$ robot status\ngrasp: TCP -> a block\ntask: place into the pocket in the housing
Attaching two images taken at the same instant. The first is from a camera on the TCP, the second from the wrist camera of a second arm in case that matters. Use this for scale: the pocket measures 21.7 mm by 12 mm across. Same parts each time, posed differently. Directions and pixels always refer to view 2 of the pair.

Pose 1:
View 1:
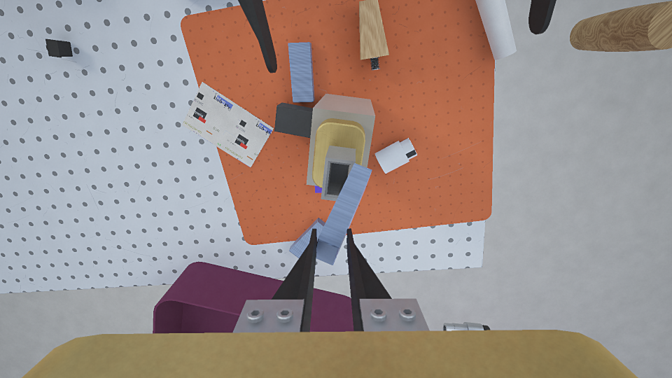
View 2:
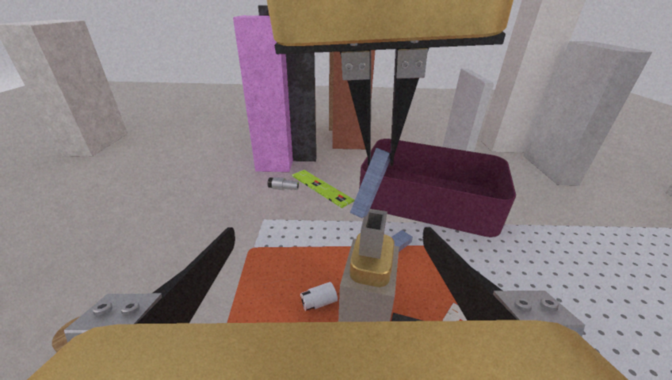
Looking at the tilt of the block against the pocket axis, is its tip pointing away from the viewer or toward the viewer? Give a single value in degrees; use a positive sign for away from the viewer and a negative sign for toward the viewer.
-28

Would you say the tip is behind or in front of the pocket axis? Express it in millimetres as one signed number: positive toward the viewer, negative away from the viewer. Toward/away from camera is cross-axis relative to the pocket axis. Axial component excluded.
6

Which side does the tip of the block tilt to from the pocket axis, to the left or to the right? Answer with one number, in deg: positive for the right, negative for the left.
-17

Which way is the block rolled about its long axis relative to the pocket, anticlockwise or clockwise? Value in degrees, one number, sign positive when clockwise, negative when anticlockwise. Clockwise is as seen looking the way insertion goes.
9
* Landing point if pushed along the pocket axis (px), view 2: [357, 222]
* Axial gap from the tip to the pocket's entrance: 9 mm

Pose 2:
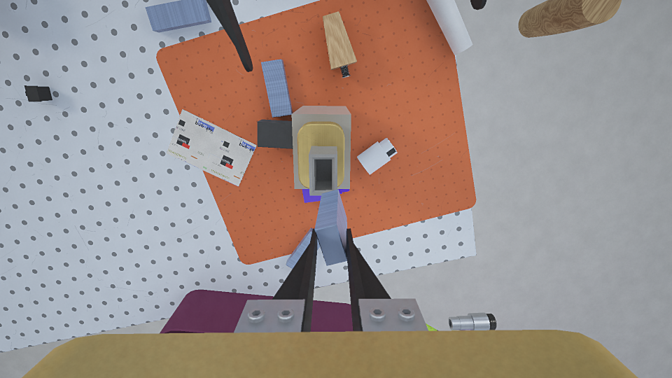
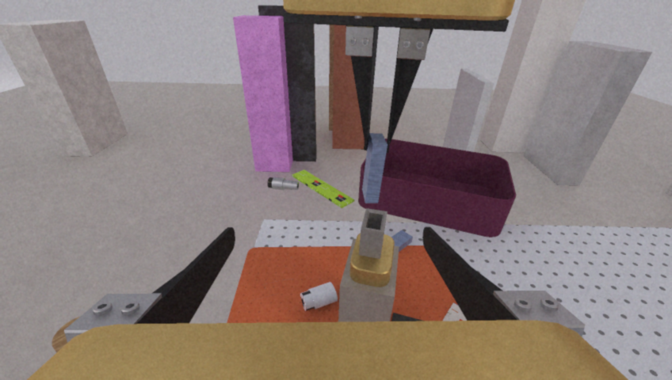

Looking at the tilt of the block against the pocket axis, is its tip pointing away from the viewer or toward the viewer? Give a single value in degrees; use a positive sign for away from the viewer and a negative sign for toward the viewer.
0

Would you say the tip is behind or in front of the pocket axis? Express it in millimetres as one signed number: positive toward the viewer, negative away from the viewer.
-18

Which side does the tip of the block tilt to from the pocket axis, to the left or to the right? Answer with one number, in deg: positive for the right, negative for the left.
-2

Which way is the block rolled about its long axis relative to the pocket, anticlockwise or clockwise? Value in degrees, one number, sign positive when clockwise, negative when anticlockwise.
-16
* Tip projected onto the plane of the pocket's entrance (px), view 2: [368, 206]
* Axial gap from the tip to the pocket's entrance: 11 mm
